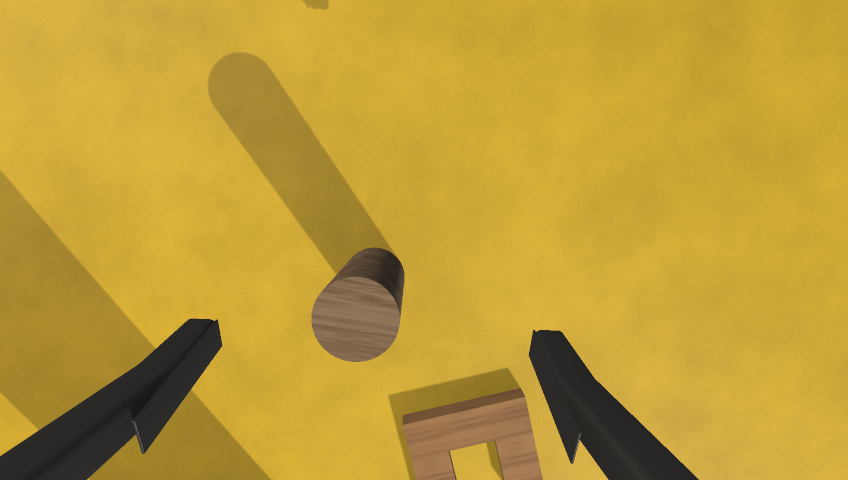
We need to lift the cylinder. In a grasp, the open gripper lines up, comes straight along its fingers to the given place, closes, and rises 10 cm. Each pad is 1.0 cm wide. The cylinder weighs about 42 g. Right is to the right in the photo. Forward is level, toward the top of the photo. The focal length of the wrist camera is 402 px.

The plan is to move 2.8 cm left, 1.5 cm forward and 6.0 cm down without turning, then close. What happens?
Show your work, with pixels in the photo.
Open fingertips: [217, 254] and [433, 262]
Their height above the table: 4.6 cm
Way in: clear.
The fingers overlap it by 3.2 cm from their tips.
They only catch its edge, so the first finger pushes it aside.
Answer: A finger catches its edge, and pushes it aside.
